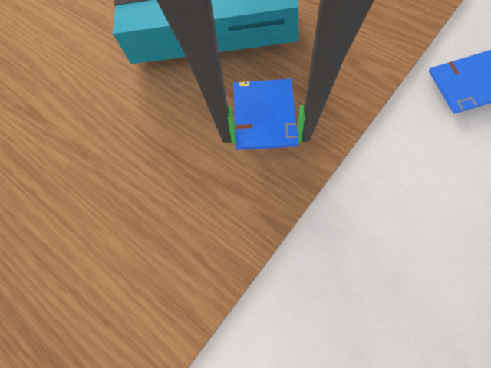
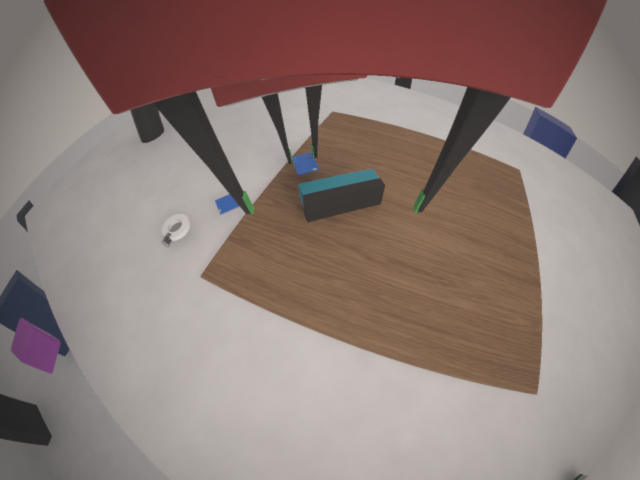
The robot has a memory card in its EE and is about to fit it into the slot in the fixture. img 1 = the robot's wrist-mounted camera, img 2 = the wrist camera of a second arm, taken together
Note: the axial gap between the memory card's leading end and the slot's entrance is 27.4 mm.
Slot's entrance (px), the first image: [256, 25]
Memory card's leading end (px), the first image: [262, 81]
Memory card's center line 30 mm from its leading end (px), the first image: [266, 142]
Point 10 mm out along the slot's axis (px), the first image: [257, 43]
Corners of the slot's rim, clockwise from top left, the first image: [227, 27], [284, 19], [284, 24], [229, 32]
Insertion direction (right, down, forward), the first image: [-0.05, -0.92, 0.39]
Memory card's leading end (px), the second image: [308, 172]
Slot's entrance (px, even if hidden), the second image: [316, 185]
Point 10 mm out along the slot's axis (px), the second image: [313, 179]
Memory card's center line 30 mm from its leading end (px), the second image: [301, 156]
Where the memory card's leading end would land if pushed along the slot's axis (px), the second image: [316, 187]
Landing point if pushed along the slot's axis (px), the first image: [257, 31]

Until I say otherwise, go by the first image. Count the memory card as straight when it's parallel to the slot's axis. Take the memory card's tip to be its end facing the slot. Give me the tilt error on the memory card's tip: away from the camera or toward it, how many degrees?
Away from the camera, 3°

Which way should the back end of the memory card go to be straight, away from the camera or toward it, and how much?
Away from the camera, 3 degrees.

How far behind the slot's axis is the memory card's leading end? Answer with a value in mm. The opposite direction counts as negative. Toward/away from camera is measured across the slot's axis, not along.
3.7

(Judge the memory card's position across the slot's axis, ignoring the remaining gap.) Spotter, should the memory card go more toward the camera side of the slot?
Yes

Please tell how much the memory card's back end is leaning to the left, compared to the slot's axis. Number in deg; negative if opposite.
1
